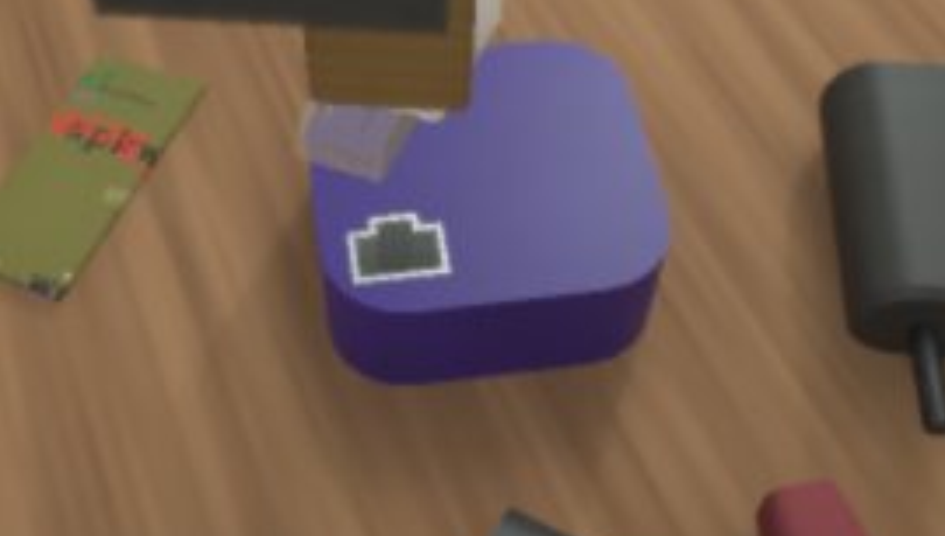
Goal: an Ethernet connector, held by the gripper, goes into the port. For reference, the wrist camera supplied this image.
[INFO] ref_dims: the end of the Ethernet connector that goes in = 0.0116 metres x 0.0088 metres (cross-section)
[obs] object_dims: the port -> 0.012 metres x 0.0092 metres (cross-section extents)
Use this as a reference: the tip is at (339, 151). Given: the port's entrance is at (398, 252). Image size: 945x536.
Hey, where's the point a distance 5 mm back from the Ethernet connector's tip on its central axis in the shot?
(352, 126)

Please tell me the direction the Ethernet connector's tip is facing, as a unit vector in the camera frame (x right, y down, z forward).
[-0.37, 0.61, 0.71]

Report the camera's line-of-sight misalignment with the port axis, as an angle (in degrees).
34°

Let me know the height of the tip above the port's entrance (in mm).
24 mm

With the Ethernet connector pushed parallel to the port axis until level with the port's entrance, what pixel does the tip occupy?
(347, 255)

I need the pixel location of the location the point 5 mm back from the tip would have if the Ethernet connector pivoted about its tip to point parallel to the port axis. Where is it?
(337, 126)

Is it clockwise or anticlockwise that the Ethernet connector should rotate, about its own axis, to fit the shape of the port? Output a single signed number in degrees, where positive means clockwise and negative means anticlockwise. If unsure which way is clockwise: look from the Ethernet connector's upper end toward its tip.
-12

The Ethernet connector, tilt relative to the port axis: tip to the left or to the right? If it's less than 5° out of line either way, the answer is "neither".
Left

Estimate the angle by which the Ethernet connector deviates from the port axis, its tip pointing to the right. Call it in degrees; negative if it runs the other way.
-22

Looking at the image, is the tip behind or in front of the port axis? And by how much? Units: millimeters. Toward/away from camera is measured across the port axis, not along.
0 mm

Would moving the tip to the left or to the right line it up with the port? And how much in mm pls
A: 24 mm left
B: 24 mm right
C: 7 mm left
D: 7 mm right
D

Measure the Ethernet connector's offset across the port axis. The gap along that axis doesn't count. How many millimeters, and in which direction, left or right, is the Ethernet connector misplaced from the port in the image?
7 mm, left
